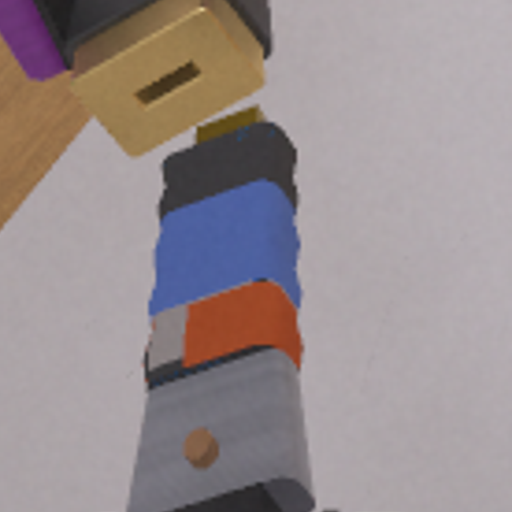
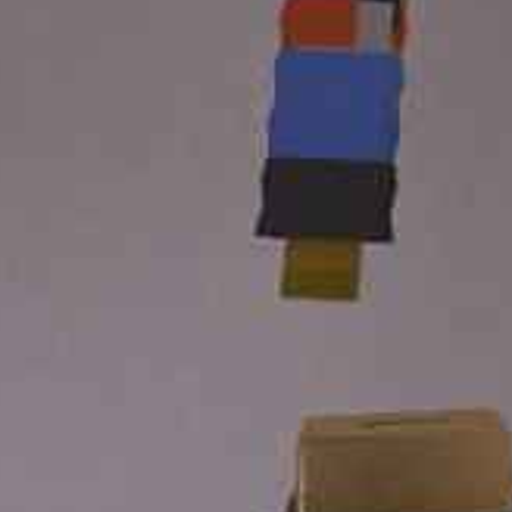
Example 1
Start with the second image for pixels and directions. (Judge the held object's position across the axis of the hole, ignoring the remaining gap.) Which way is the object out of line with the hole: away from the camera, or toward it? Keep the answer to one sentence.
It is out of line away from the camera.
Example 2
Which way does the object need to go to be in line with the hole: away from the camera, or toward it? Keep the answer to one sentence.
It needs to go toward the camera.
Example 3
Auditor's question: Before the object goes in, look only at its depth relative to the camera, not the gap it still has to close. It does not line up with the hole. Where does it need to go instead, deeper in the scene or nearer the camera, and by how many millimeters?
Nearer the camera, 0.9 mm
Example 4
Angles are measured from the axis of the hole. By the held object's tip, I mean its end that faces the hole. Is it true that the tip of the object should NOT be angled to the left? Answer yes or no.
yes
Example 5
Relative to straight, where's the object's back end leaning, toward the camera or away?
It's leaning away from the camera.
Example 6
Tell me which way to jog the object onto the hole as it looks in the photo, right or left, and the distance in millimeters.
Right, 10.1 millimeters
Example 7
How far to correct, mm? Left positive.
-10.1 mm
